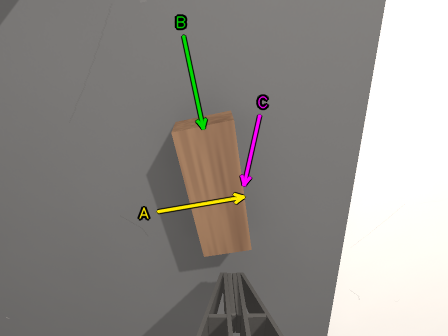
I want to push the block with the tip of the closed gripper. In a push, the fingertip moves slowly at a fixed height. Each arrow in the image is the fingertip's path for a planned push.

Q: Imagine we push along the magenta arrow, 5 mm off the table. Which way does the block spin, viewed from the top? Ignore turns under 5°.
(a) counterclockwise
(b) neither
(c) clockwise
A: b
